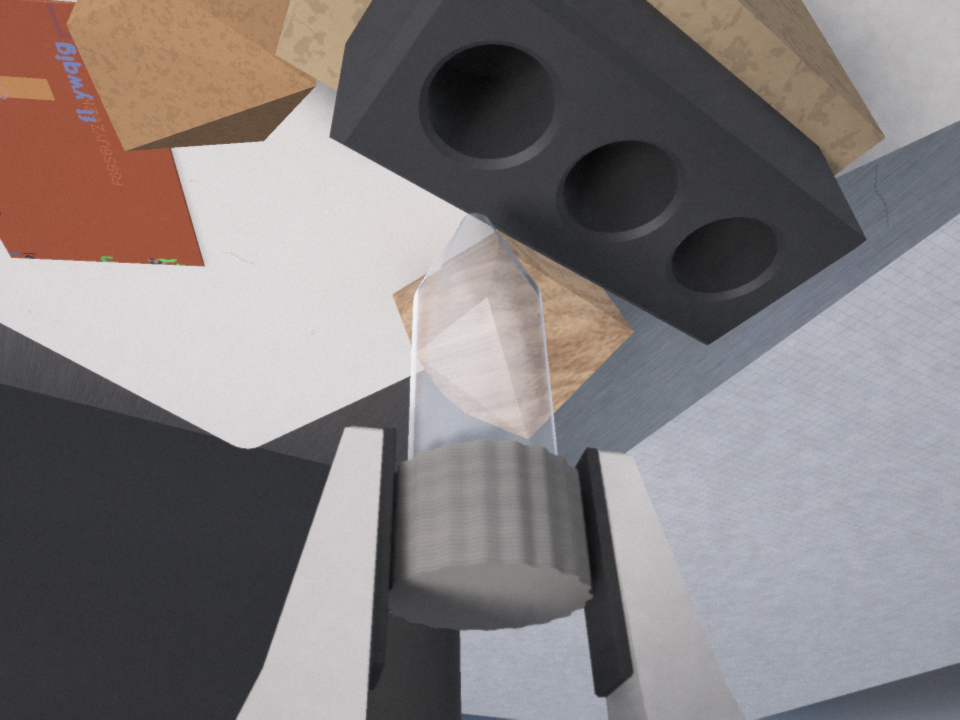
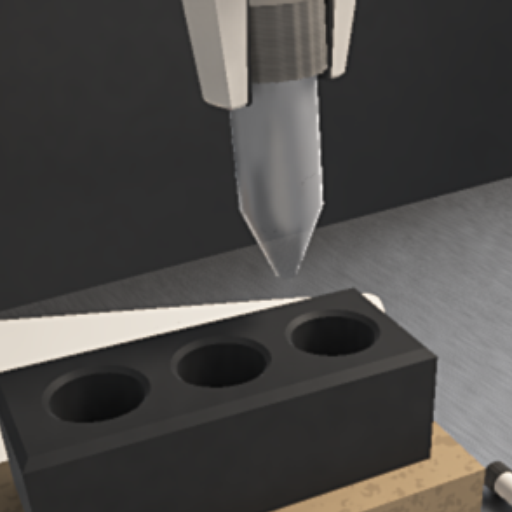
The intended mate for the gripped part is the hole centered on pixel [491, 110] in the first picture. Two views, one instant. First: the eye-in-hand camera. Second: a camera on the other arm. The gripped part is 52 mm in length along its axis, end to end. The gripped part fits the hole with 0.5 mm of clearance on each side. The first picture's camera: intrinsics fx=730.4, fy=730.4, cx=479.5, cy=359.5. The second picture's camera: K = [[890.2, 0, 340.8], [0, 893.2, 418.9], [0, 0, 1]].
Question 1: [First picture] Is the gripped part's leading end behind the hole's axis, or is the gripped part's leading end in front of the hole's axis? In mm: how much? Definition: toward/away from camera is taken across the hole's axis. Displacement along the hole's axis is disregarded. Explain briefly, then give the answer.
The first picture: tip at (475, 224), hole at (491, 110)
The second picture: tip at (286, 274), hole at (332, 331)
Let g be the gap along the axis, d the offset away from the first picture's camera, and s the offset to the right in the first picture
s ≈ -2.9 mm
In the first picture it looks 14.6 mm out along the axis: 0.55 g + 0.84 d + 0.02 s = 14.6
In the second picture it looks 11.7 mm out along the axis: 0.87 g + 0.2 d - 0.44 s = 11.7
Solving: g = 9.4 mm, d = 11.3 mm
Answer: Behind, 11.3 mm
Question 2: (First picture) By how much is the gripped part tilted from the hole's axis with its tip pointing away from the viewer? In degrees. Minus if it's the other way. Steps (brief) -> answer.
Tip at (475, 224)
50 mm back along its center line: (486, 583)
If it were straight, that would be at (485, 576)
The difference has a component of 7.6 px away from the viewer
At about 3.94 px/mm, that's 7.6 / 3.94 = 1.9 mm
Its back end leans asin(1.9 / 50) = 2° that way, so its tip points toward the viewer
Answer: -2
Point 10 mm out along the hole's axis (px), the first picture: (494, 156)
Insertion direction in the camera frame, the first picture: [-0.02, -0.79, 0.62]
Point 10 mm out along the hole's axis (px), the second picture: (332, 286)
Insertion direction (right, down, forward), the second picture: [0.00, 0.82, 0.57]
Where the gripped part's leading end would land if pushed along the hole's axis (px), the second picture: (288, 314)
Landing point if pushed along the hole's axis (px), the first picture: (473, 181)
